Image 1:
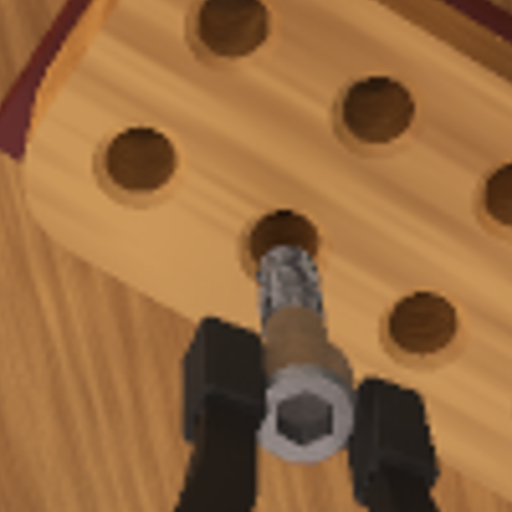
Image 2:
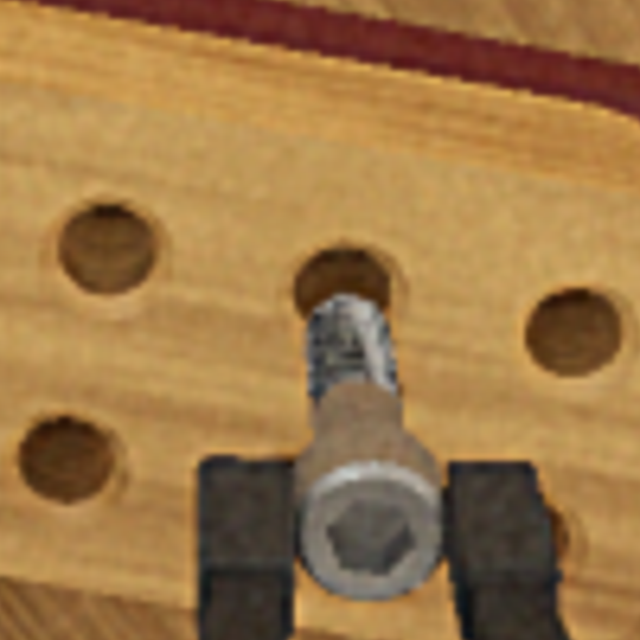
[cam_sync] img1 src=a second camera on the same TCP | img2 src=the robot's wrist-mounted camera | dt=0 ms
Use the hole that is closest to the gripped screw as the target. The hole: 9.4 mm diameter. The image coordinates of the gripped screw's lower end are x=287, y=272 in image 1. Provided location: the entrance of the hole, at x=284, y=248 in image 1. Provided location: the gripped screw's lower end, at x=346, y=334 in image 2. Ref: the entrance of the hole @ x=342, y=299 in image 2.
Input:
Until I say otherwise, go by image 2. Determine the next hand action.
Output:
It's lined up and straight, so push it straight in.

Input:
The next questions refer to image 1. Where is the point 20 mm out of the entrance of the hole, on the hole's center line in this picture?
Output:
x=293, y=322

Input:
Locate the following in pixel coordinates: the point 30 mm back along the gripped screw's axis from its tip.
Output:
x=301, y=395

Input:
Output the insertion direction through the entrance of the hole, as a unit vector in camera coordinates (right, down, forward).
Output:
[0.00, -0.29, 0.96]

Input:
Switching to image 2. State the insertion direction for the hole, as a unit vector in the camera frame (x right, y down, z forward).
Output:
[0.00, -0.29, 0.96]

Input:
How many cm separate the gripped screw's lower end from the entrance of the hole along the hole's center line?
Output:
0.69 cm

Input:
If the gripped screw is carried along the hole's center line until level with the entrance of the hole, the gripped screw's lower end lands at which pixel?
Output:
x=342, y=299

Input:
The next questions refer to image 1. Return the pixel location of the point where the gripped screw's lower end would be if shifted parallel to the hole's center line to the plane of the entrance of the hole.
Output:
x=284, y=248

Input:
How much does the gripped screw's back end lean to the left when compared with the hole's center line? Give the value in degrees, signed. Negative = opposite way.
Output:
0
